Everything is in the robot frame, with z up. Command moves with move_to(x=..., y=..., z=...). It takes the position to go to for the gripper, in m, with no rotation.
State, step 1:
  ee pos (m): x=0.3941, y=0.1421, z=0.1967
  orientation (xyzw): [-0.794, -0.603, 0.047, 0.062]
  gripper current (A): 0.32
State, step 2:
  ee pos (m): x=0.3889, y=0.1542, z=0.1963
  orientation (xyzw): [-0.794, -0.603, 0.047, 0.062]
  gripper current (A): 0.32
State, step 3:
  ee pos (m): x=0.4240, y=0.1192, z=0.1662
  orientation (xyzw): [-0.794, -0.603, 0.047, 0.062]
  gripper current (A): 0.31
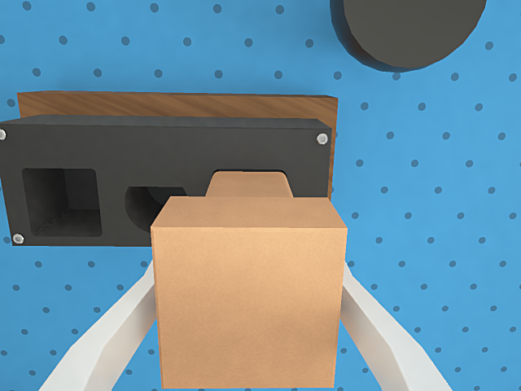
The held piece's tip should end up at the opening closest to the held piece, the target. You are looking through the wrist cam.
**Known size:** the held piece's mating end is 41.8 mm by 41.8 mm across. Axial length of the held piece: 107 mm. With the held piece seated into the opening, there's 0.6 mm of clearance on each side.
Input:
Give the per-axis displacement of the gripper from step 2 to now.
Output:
x=0.0351, y=-0.0350, z=-0.0301
